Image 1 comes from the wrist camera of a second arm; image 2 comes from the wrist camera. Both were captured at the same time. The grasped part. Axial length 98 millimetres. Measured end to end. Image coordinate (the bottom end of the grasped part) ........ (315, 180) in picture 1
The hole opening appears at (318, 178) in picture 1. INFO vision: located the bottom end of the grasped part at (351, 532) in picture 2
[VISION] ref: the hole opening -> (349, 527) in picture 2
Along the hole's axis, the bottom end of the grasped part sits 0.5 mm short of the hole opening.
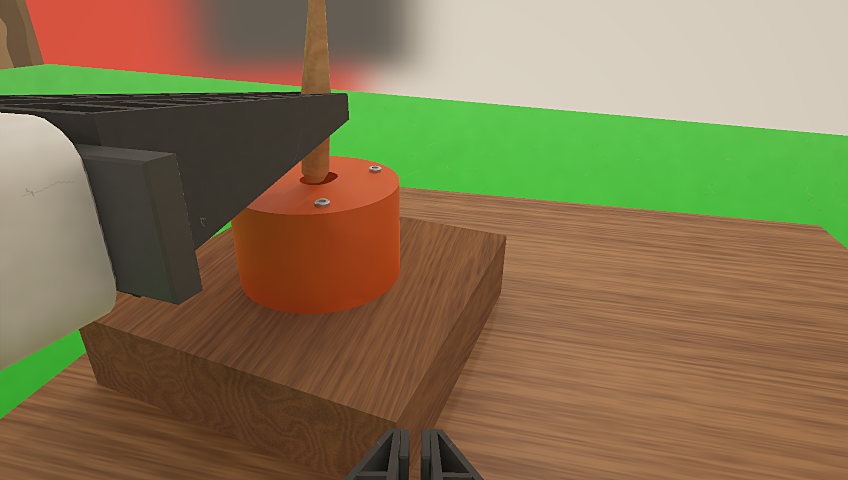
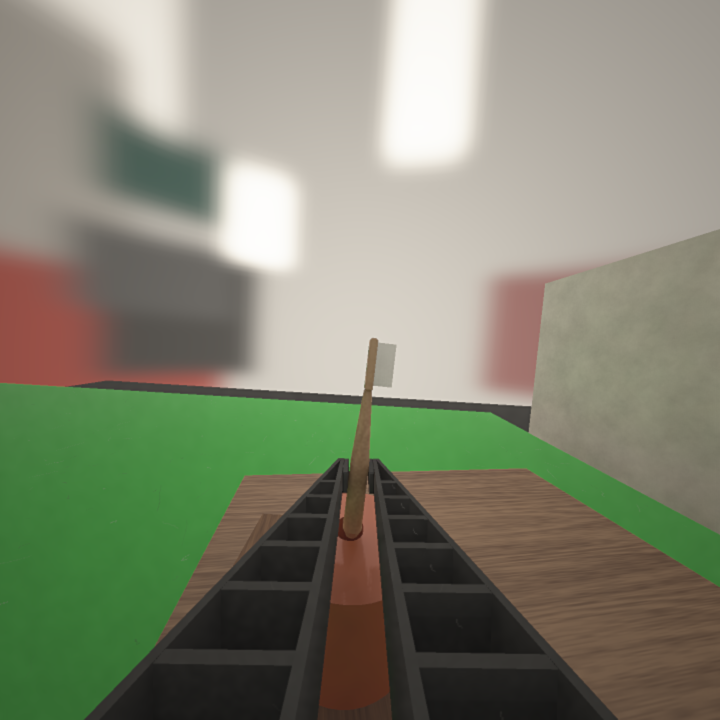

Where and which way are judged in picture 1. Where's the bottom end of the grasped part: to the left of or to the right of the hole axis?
Left

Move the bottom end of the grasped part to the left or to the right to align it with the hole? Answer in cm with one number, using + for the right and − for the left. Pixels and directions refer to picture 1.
0.15

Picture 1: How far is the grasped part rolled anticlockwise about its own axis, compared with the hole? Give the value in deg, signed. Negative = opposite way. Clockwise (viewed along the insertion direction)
0.0

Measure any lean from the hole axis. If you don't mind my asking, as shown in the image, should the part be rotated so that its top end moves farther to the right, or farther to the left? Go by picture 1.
Its top end should move 4.8° farther to the left.

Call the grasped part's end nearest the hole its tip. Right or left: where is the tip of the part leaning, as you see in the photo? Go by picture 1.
left

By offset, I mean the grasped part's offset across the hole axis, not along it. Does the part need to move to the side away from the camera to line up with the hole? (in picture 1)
Yes

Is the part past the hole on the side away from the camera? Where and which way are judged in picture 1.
No

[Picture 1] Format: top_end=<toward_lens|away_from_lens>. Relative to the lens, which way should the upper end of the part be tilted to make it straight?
top_end=toward_lens
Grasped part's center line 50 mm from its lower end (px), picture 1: (316, 52)
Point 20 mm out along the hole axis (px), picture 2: (352, 490)
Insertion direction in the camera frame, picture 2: [-0.06, 1.00, 0.07]
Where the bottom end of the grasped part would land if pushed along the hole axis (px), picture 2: (351, 533)
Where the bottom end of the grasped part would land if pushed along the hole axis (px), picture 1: (315, 181)

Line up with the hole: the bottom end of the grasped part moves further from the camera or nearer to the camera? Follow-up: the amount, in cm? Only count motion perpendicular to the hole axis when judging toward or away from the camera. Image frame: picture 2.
Further, 0.42 cm

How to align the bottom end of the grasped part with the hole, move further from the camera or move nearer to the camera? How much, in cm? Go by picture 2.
Further, 0.42 cm
